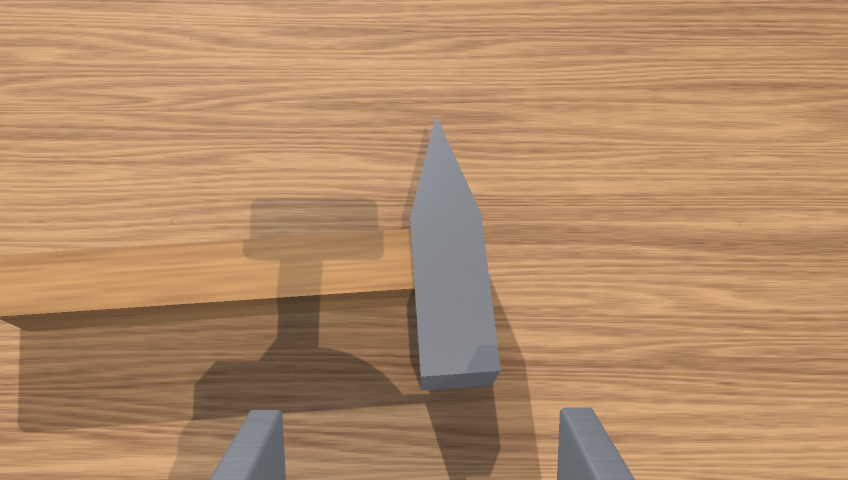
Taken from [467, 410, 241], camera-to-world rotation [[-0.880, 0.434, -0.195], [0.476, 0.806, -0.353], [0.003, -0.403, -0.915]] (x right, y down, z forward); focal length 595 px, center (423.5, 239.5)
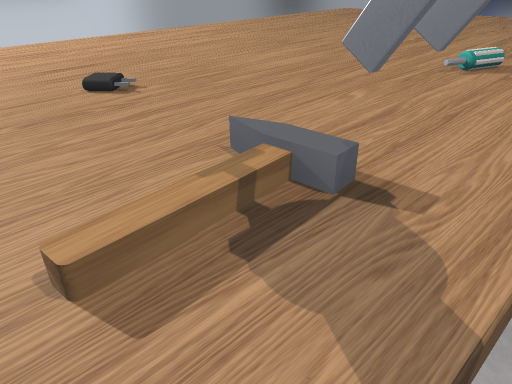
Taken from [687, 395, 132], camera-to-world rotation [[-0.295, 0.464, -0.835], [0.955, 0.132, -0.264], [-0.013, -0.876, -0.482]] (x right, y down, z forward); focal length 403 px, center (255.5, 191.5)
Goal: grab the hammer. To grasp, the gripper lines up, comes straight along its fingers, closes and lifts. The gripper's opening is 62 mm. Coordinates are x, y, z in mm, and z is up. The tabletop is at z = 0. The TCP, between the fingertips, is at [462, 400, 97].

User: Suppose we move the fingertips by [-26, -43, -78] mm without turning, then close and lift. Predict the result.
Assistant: It's held firmly, and lifts cleanly.

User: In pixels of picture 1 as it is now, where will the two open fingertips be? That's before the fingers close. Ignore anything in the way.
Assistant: [346, 327] and [508, 325]

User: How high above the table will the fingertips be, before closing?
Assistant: 19 mm

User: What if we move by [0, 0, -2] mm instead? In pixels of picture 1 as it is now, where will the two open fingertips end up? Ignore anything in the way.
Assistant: [287, 450] and [555, 448]
